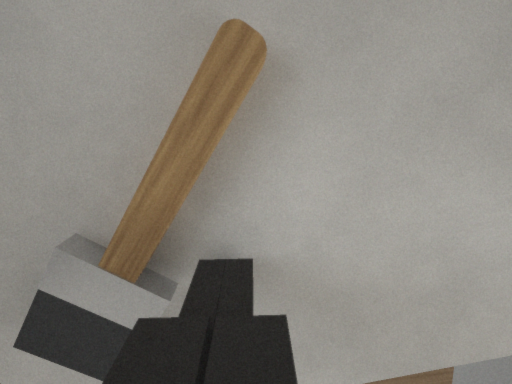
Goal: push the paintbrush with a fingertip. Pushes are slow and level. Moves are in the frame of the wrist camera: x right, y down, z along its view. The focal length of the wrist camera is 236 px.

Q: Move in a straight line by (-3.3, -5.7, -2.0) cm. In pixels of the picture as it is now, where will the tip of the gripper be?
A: (142, 152)

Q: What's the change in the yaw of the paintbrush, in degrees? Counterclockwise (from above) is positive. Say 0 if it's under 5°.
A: 22

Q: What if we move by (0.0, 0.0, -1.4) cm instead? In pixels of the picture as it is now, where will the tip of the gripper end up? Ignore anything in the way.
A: (223, 284)
